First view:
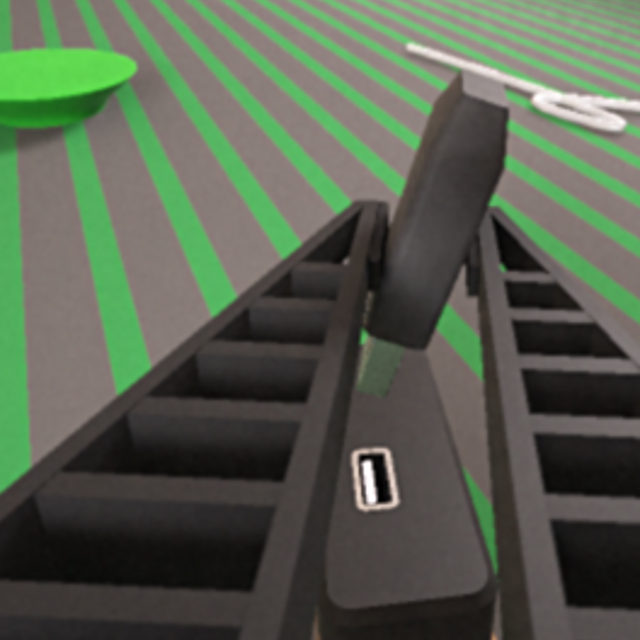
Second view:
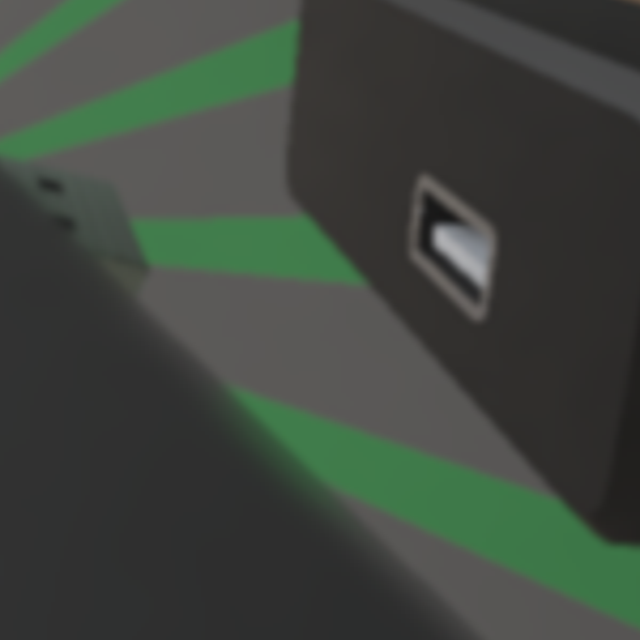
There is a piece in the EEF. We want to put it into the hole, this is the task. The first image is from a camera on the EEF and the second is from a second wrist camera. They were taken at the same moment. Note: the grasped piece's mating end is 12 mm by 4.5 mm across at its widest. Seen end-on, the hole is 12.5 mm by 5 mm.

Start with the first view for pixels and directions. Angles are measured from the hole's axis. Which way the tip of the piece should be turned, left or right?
It should be turned to the right.

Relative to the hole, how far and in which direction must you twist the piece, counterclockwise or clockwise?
Twist it 11° counterclockwise.

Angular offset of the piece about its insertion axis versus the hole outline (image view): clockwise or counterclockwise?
clockwise

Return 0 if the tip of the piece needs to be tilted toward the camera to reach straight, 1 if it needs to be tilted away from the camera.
0

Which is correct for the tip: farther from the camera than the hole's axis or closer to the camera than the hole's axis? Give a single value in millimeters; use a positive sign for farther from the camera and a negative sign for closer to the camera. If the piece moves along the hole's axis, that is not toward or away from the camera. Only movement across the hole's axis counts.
-1

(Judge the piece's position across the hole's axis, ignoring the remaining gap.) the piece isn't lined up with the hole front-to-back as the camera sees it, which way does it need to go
back, away from the camera
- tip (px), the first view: (374, 369)
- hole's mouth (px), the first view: (374, 477)
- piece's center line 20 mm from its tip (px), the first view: (416, 262)
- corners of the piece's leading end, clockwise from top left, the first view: (364, 342), (391, 349), (385, 399), (355, 391)
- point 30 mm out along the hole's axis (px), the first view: (373, 324)
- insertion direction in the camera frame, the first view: [-0.03, 0.91, 0.42]
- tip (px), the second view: (120, 248)
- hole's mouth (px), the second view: (450, 244)
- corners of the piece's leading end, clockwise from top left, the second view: (115, 182), (152, 267), (126, 321), (93, 232)
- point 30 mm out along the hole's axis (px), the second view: (17, 240)
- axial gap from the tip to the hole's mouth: 23 mm
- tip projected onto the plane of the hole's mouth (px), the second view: (457, 252)
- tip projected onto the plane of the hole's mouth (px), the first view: (374, 483)
